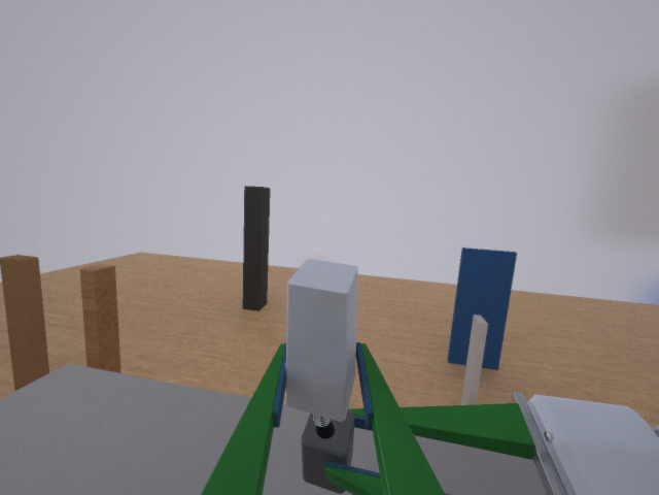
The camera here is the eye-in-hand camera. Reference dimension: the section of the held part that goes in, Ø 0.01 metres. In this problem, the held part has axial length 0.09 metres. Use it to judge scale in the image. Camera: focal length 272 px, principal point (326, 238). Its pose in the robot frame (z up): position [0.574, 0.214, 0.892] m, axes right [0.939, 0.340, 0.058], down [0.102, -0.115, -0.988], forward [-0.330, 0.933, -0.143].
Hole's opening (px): (325, 428)
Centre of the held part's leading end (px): (321, 418)
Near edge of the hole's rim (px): (325, 438)
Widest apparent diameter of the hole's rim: 19 px
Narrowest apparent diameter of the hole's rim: 18 px
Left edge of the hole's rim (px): (316, 428)
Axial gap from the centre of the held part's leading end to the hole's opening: 19.9 mm
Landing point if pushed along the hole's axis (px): (321, 443)

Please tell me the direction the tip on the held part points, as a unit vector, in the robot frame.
[-0.04, 0.21, -0.98]

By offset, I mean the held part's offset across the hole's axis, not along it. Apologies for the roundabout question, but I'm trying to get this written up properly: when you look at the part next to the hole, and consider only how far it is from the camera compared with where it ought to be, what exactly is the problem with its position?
It's too close to the camera

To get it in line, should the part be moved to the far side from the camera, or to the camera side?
To the far side from the camera, 8.6 mm.

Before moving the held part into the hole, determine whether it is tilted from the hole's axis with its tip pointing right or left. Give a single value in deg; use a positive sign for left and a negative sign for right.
0.8

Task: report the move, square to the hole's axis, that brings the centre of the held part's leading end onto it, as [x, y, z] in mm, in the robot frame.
[-0.9, 8.7, 1.9]

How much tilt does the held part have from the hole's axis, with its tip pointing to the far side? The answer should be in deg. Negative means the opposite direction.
0.5
